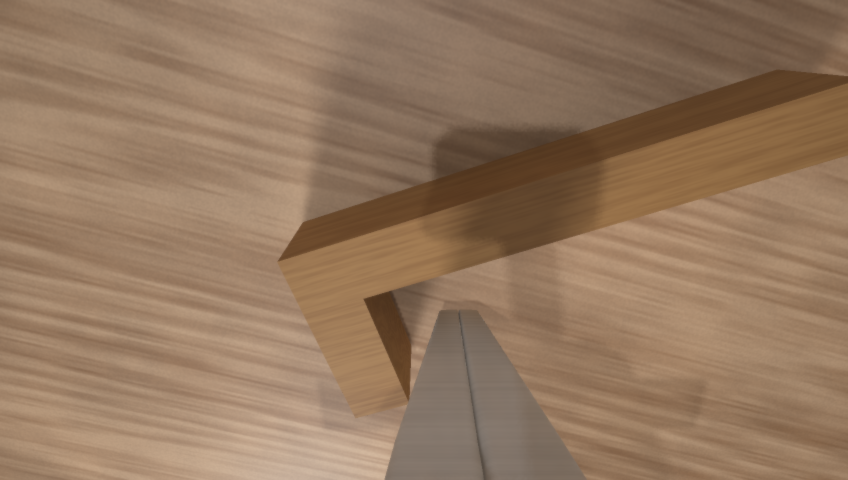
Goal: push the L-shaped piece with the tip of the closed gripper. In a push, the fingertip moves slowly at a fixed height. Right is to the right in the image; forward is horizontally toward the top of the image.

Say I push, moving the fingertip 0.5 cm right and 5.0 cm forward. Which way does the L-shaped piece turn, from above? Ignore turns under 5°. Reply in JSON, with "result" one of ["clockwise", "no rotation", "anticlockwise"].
{"result": "clockwise"}

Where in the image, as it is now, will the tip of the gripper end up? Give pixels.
(483, 151)

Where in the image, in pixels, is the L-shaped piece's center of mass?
(502, 224)

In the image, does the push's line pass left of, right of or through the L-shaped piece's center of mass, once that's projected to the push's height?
Left of it
